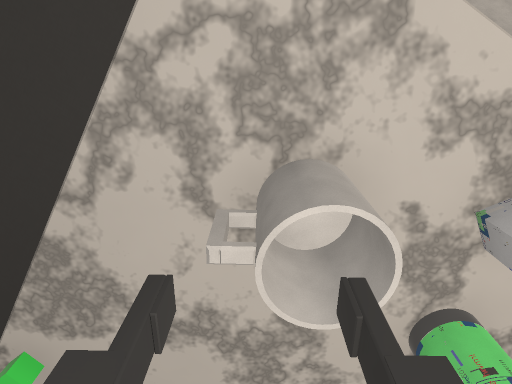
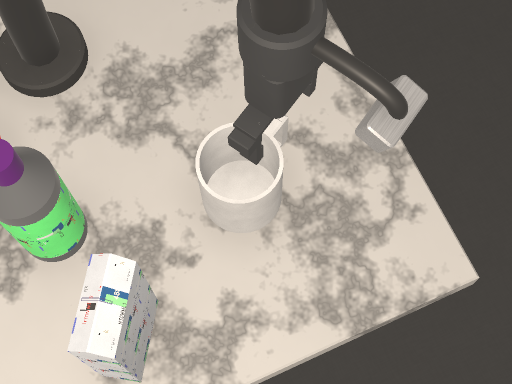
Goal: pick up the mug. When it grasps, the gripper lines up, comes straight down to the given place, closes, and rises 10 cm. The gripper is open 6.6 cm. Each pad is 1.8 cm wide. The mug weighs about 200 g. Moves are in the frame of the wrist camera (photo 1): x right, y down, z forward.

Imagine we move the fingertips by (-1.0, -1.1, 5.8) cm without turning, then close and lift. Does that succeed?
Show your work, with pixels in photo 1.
Open fingertips: (183, 243) and (296, 244)
Their height above the table: 6.2 cm
Way in: clear.
The fingers overlap it by 2.2 cm from their tips.
Width at the pads: 3.2 cm
Once gripped, the pads press on it about 5° from head-on.
Weight: about 200 g
Center of mass: (304, 229), 4.1 cm horizontally from the middle of where it's gripped
The pads can hold that.
Answer: Yes.

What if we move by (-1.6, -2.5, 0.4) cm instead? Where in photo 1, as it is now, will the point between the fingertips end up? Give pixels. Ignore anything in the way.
(218, 229)

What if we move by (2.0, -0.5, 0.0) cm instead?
(306, 281)

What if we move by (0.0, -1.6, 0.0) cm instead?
(255, 254)

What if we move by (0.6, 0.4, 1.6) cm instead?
(269, 292)

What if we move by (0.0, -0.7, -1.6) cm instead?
(256, 288)

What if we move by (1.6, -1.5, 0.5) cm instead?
(294, 254)

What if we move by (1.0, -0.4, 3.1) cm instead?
(276, 265)

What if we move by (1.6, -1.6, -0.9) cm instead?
(299, 259)
